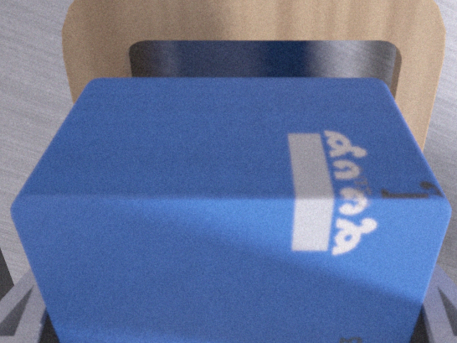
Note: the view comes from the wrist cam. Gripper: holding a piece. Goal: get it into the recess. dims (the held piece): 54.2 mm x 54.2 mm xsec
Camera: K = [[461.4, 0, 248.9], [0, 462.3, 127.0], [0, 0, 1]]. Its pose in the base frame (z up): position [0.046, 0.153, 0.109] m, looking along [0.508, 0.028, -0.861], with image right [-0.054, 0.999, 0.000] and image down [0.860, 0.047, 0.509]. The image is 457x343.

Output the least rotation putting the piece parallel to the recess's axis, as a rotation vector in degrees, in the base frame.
[0, -3, 0]

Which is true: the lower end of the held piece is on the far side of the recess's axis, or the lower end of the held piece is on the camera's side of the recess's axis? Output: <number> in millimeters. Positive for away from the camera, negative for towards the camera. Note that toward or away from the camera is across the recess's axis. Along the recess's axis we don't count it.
-0.1

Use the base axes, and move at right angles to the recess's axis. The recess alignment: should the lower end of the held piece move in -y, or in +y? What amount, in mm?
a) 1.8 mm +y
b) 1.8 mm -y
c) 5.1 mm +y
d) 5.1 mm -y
c

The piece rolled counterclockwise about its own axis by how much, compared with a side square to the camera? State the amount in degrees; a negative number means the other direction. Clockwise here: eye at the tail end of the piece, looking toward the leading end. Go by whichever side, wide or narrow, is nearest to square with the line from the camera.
2

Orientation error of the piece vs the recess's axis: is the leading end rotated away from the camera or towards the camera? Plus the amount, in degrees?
Towards, 3°

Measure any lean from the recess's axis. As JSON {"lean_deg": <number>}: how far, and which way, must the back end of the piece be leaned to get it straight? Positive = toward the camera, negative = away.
{"lean_deg": 3}

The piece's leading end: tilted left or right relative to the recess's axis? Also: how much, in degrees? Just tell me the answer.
0°

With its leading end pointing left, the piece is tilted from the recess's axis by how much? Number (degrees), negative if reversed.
0
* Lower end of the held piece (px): (238, 194)
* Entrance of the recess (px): (261, 158)
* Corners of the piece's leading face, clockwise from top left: (81, 76), (390, 76), (352, 279), (126, 280)
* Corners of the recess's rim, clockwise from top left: (120, 40), (405, 40), (368, 248), (151, 248)
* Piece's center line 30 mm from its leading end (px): (234, 325)
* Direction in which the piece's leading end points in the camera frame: [0.00, -0.55, 0.84]

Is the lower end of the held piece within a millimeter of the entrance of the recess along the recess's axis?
No
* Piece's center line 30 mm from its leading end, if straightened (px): (234, 319)
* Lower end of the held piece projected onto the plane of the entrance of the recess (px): (239, 157)
